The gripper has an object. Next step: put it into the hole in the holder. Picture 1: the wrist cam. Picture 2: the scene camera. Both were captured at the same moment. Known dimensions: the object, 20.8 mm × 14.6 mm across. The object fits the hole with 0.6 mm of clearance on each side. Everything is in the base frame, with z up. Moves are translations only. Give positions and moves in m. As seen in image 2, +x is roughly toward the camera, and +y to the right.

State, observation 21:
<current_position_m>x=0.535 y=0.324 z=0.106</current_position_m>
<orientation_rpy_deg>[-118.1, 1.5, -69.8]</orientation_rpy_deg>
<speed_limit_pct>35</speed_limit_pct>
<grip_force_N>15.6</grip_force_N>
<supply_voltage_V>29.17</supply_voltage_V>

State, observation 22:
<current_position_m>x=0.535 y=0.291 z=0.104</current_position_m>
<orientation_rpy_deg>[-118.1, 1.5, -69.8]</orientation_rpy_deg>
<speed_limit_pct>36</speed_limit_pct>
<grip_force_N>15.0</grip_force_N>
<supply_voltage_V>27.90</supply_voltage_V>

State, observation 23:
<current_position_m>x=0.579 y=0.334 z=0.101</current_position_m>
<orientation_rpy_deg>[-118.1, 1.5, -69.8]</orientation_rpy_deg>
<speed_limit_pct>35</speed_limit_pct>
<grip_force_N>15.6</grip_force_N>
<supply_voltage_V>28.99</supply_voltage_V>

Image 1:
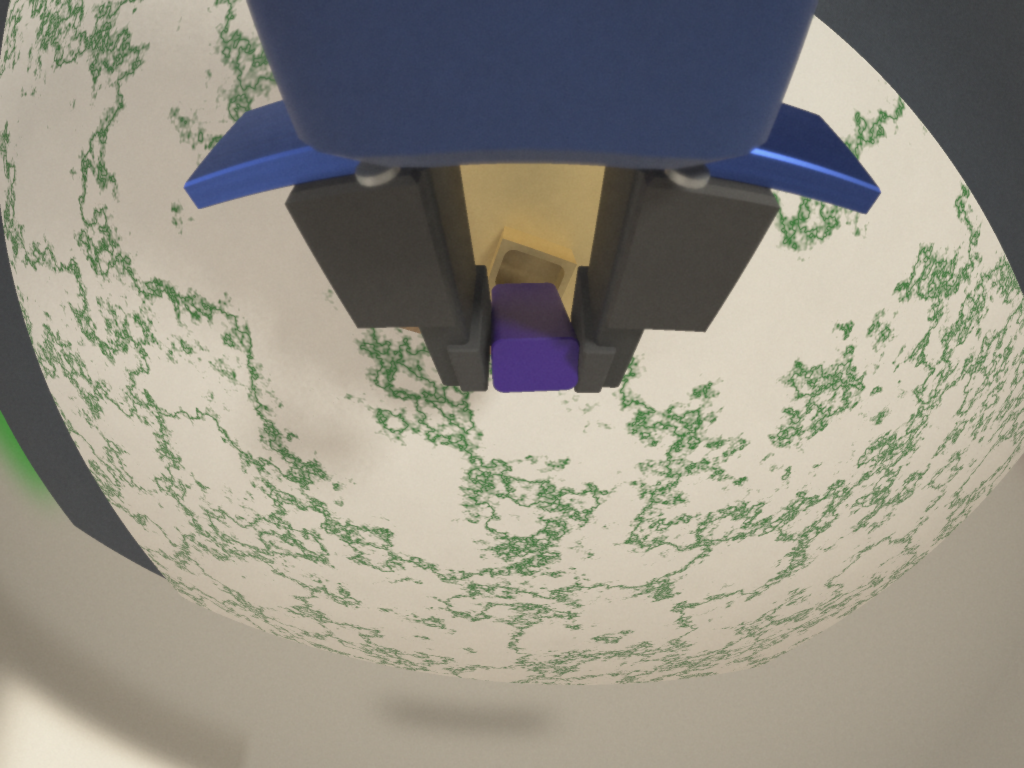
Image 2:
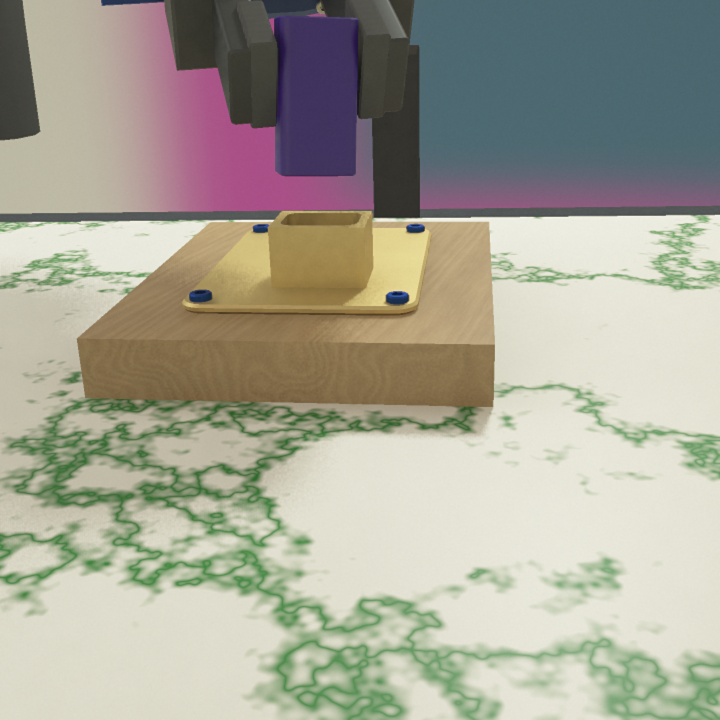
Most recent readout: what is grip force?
15.6 N
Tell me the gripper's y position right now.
0.334 m
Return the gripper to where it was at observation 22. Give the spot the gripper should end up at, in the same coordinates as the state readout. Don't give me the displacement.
x=0.535 y=0.291 z=0.104
